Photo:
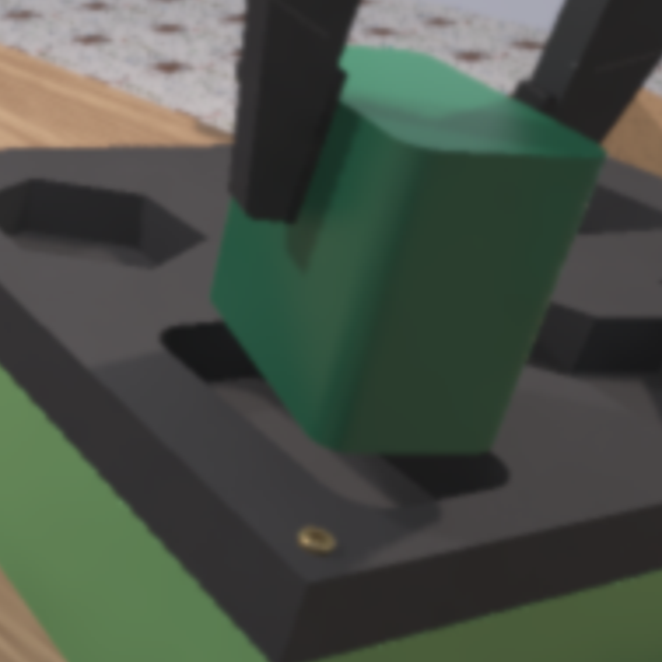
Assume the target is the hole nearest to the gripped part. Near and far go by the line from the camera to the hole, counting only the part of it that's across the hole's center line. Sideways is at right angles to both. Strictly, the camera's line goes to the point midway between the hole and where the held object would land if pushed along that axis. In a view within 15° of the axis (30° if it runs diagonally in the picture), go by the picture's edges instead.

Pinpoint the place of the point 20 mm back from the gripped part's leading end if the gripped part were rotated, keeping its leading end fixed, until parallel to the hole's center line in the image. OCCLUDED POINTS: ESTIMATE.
(381, 225)

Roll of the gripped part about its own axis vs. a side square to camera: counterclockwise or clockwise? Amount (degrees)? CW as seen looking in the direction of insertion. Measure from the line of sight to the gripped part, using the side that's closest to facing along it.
30.6° counterclockwise

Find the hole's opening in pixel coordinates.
(321, 398)

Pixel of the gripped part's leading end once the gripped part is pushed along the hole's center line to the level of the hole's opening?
(319, 415)

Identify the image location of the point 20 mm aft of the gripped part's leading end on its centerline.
(377, 225)

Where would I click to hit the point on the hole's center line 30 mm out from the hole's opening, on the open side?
(385, 202)

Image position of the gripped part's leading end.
(337, 362)

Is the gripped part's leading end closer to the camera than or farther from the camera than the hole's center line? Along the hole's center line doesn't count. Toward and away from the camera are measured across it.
Closer

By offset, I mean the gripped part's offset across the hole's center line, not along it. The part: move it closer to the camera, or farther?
Farther

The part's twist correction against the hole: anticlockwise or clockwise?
The twist correction is anticlockwise.

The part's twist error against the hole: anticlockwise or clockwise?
The twist error is clockwise.

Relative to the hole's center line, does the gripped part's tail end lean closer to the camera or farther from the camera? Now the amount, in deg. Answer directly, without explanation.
1.5° closer

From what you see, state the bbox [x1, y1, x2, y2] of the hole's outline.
[161, 317, 507, 506]
